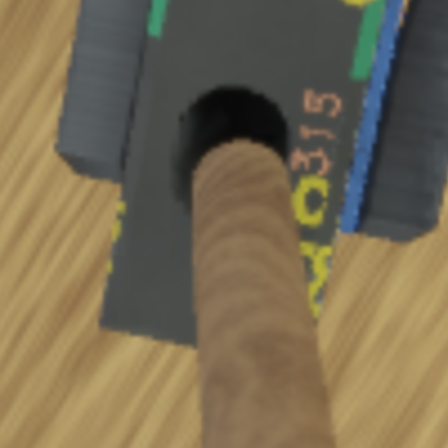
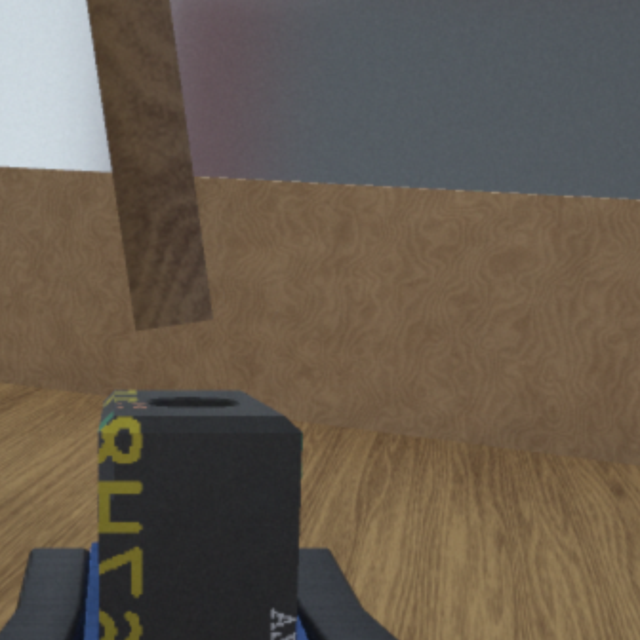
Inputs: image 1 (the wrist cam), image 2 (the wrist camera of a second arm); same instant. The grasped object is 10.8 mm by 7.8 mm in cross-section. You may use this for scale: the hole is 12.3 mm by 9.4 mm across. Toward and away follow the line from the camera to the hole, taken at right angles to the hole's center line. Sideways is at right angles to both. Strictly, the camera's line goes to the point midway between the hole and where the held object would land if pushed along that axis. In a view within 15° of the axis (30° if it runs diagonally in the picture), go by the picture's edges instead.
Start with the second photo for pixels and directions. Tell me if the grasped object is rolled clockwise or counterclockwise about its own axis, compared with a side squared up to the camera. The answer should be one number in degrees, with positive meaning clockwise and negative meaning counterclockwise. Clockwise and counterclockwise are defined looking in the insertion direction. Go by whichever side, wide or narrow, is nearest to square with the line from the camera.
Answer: -12
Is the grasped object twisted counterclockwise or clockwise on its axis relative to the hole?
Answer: counterclockwise
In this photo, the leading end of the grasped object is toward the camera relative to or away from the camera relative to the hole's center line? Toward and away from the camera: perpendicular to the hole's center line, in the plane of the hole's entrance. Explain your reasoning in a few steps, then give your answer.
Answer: The second photo: leading end at x=173, y=325, hole at x=192, y=402
The first photo: leading end at x=240, y=205, hole at x=230, y=158
Let g be the gap along the axis, d the offset away from the second photo's camera, and s the offset to the right in the second photo
s ≈ -2.1 mm
In the second photo it looks 8.3 mm out along the axis: 1.0 g + 0.09 d = 8.3
In the first photo it looks 3.1 mm out along the axis: 0.29 g + 0.95 d + 0.14 s = 3.1
Solving: g = 8.2 mm, d = 1.1 mm
=> away
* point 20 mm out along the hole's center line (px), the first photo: x=199, y=230
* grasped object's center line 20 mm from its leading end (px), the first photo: x=250, y=295
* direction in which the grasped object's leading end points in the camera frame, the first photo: [-0.01, -0.41, 0.91]
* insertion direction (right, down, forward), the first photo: [0.14, -0.38, 0.92]
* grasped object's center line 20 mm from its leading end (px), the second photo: x=146, y=134
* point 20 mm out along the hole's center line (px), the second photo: x=194, y=212
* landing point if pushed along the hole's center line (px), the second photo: x=172, y=401
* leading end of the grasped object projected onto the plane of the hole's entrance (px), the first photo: x=251, y=177
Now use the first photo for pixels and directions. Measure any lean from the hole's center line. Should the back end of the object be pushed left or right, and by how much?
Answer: Left, 9°
